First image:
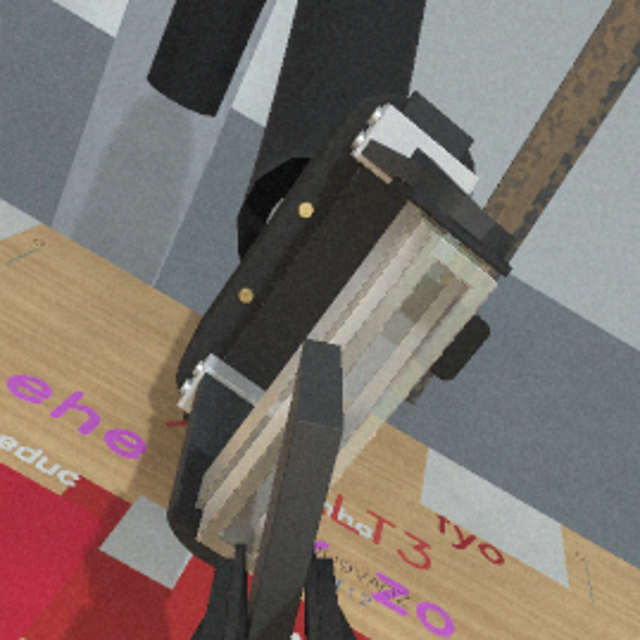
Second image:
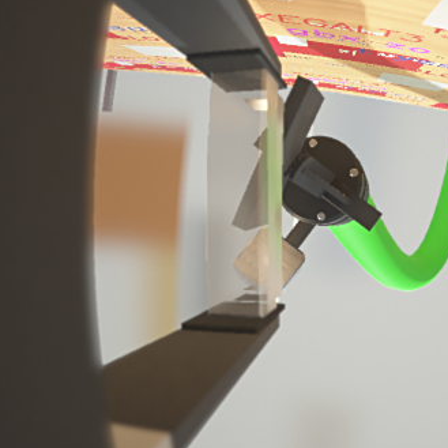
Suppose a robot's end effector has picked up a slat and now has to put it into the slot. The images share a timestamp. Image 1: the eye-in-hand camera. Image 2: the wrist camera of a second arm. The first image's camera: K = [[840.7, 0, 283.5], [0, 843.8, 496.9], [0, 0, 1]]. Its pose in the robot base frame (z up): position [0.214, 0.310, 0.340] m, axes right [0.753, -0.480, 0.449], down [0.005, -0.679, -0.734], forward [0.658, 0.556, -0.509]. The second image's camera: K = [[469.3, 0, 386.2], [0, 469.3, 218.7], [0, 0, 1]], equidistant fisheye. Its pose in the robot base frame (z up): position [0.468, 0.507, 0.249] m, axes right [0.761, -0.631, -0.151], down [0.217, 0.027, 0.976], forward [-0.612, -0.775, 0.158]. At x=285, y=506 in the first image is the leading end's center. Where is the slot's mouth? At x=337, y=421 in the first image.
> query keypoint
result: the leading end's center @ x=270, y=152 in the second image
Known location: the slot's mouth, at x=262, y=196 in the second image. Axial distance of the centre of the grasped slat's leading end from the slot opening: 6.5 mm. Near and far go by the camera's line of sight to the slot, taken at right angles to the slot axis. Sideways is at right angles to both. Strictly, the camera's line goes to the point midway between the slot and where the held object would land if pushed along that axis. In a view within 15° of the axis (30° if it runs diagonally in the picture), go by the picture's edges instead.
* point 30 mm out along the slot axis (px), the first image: x=345, y=483
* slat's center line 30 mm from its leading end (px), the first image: x=275, y=596
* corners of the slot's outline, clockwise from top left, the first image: x=436, y=261, x=469, y=288, x=252, y=557, x=221, y=537
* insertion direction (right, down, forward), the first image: [0.02, -0.41, 0.91]
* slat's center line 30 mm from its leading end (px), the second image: x=286, y=157
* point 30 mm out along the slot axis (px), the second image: x=280, y=199
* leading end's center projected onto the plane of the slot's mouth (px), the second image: x=265, y=150
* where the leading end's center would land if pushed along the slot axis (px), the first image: x=285, y=492
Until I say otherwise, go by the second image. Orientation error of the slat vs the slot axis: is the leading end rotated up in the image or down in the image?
down
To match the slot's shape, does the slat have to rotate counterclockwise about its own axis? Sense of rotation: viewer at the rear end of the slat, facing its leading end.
no
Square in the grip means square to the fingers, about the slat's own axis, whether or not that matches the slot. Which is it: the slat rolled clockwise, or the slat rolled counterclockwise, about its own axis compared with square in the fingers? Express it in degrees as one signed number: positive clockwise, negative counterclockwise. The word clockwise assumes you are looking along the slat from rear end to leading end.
12
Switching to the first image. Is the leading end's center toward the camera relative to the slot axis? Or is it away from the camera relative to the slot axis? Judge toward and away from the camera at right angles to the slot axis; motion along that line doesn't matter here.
away
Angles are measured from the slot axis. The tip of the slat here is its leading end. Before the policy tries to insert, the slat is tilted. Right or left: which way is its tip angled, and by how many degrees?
Right, 2 degrees
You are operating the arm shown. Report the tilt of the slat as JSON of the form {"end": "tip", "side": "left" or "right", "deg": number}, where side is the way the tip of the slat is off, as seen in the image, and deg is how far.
{"end": "tip", "side": "right", "deg": 2}
